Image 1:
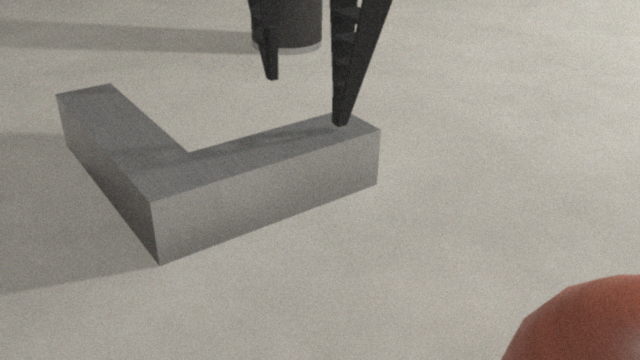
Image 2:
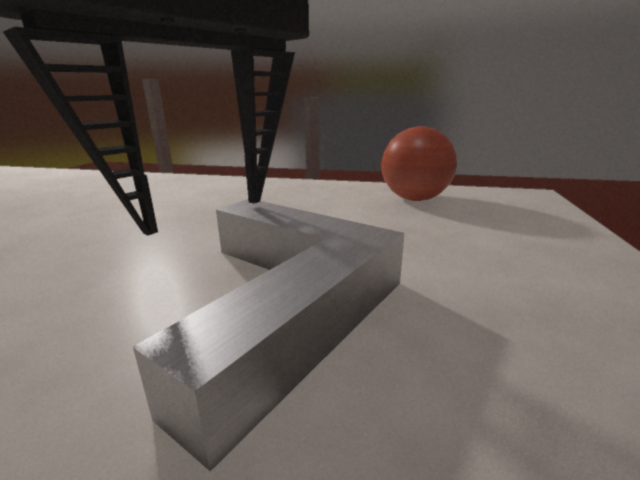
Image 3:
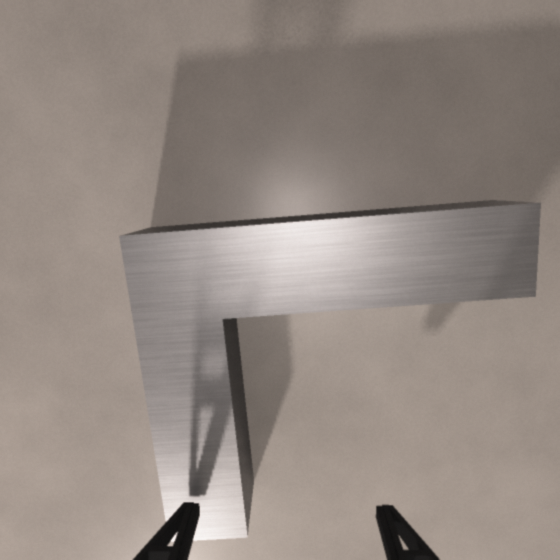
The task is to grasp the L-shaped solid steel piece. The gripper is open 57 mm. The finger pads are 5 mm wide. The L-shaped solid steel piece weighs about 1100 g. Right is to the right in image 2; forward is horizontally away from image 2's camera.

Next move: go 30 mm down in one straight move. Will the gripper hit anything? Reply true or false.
true
